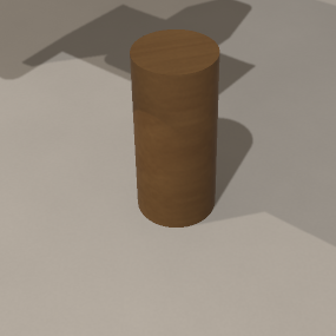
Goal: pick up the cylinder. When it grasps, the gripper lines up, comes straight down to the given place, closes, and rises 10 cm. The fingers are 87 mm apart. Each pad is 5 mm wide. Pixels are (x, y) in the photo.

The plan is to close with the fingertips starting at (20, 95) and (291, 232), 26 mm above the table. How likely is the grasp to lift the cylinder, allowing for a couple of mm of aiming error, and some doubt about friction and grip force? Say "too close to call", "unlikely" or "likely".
unlikely
